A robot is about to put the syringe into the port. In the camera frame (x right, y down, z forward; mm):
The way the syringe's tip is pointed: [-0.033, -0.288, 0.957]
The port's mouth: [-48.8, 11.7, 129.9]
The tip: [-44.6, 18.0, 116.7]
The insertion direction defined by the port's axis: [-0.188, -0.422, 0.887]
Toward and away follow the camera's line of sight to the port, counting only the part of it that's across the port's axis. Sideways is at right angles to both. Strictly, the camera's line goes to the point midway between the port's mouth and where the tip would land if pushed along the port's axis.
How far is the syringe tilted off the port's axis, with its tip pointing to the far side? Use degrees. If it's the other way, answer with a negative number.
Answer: 5
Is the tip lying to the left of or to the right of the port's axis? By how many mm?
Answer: right, 1.3 mm
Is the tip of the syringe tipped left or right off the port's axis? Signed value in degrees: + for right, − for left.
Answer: 11
